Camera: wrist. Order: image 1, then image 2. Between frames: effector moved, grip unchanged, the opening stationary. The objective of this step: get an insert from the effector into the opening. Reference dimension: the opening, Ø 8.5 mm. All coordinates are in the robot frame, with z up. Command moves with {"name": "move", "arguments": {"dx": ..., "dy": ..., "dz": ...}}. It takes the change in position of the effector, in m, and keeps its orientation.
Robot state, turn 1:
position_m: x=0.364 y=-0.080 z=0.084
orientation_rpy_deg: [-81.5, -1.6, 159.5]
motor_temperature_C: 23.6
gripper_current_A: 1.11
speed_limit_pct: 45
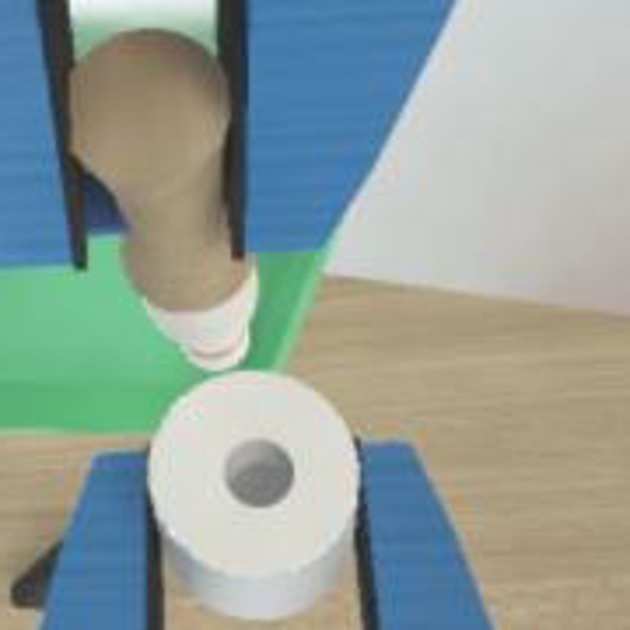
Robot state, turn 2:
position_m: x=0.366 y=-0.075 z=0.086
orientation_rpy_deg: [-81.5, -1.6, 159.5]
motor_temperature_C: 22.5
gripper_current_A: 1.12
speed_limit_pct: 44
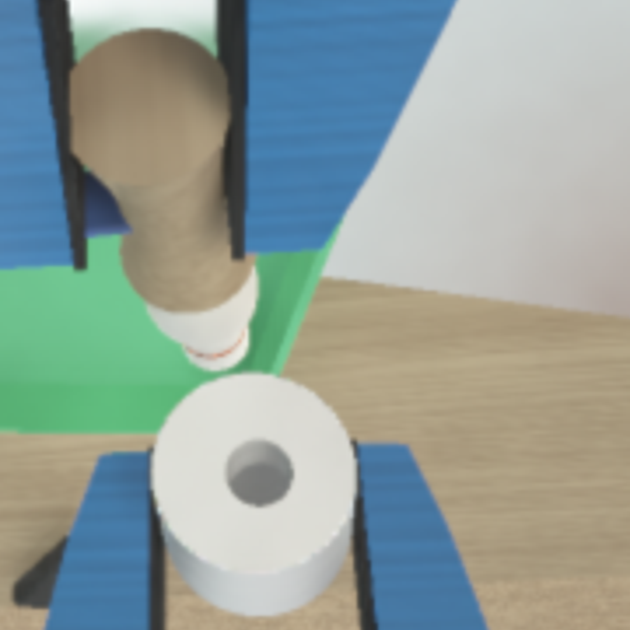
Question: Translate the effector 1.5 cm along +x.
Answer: {"name": "move", "arguments": {"dx": 0.015, "dy": 0.000, "dz": 0.000}}
